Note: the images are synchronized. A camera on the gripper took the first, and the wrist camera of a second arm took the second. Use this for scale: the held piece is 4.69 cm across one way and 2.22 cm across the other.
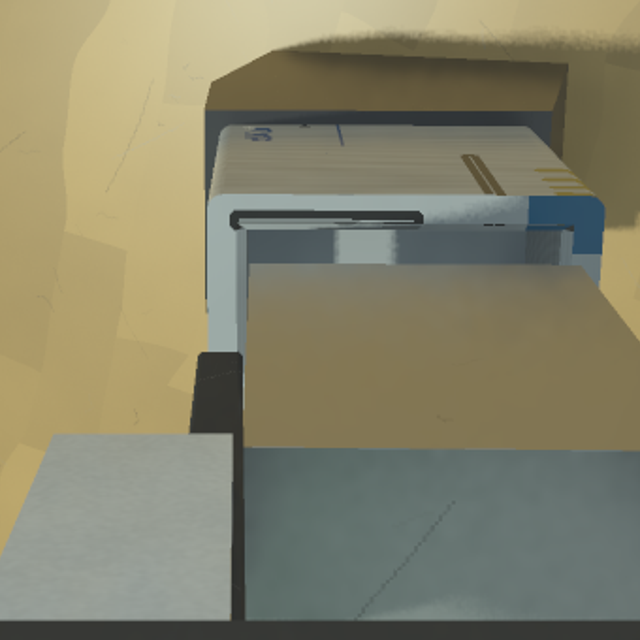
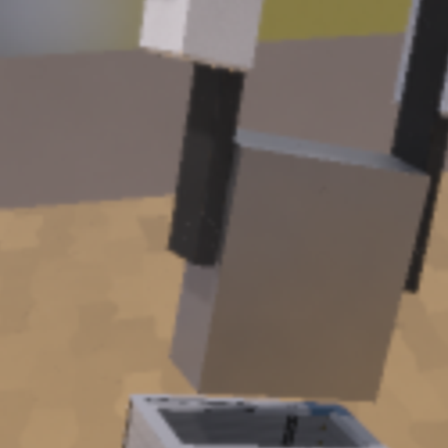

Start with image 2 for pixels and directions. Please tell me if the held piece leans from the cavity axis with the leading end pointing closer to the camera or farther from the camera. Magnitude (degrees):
0°
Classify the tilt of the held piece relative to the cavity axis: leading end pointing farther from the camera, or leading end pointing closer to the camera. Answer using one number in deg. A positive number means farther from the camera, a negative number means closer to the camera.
0
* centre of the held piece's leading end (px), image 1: x=411, y=337
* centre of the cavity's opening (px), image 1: x=402, y=305
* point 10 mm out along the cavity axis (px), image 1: x=409, y=329
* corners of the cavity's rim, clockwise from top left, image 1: x=246, y=232, x=563, y=233, x=554, y=376, x=246, y=374
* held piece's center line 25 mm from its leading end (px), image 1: x=434, y=412
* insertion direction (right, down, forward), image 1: [0.02, -0.26, 0.97]
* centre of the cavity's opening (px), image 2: x=263, y=425
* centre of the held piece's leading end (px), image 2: x=273, y=380
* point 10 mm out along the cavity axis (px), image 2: x=270, y=388
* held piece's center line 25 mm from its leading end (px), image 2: x=293, y=283
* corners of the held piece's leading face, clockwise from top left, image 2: x=168, y=358, x=339, y=369, x=376, y=402, x=197, y=393
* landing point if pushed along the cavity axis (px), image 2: x=264, y=426
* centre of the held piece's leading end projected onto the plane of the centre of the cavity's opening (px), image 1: x=402, y=307
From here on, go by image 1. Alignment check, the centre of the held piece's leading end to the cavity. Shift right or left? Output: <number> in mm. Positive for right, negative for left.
0
